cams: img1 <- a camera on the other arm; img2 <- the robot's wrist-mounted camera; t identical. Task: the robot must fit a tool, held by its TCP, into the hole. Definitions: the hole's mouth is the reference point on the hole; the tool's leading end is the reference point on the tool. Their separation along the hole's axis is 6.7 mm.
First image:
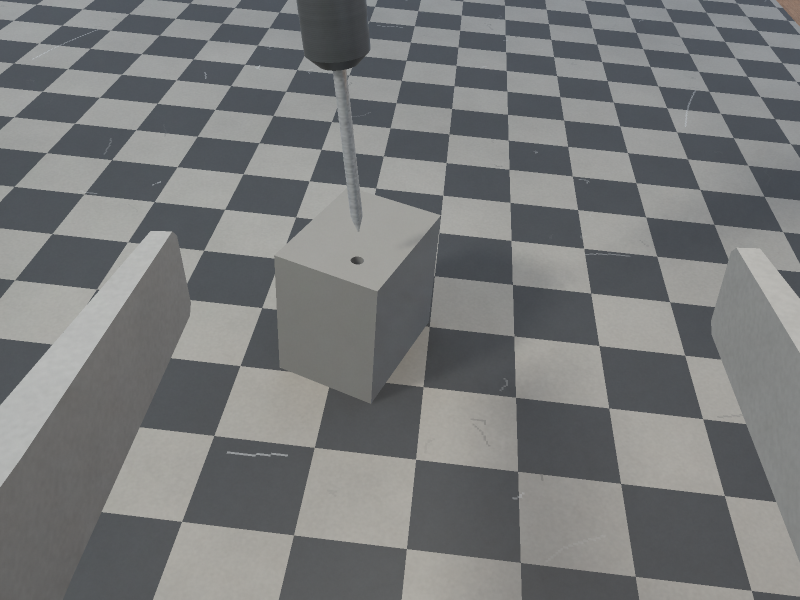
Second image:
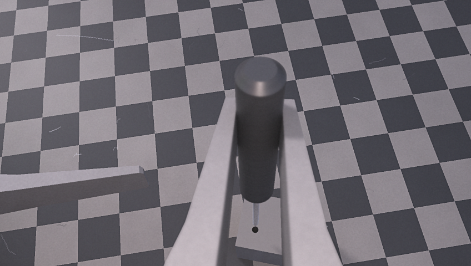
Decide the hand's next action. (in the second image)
Tilt the tool's upper end 8 deg toward the bottom of the picture, pivoting on its leading end. Then guide it straight in.
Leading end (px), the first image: x=358, y=231
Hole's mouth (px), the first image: x=357, y=260
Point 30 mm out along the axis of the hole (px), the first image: x=362, y=115
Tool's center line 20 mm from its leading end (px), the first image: x=346, y=131
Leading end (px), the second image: x=255, y=225
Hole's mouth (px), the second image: x=255, y=229
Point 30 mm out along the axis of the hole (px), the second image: x=256, y=210
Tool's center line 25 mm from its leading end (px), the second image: x=256, y=199
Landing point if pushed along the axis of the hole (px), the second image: x=255, y=229
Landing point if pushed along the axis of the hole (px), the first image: x=357, y=260
